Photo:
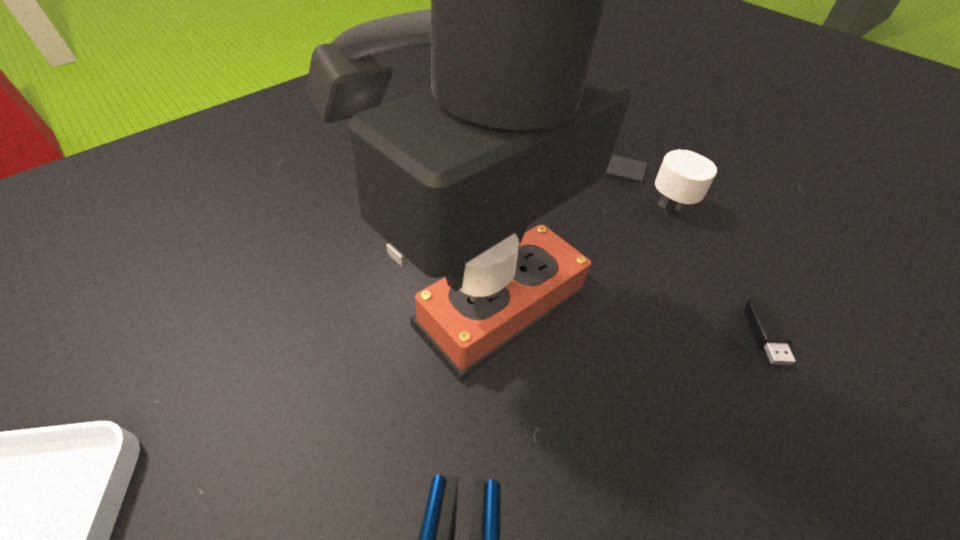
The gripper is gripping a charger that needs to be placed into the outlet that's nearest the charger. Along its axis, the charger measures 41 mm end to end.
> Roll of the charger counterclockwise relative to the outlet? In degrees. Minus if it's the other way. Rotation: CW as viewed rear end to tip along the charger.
4
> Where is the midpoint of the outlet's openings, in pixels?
(479, 295)
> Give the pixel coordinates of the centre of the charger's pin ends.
(481, 294)
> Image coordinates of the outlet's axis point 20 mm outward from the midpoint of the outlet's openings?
(481, 272)
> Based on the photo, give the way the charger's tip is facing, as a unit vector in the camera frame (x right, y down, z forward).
[-0.04, 0.70, 0.71]
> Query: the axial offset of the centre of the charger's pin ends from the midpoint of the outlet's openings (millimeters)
1.4 mm
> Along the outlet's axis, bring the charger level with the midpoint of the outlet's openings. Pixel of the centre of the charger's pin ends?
(481, 295)
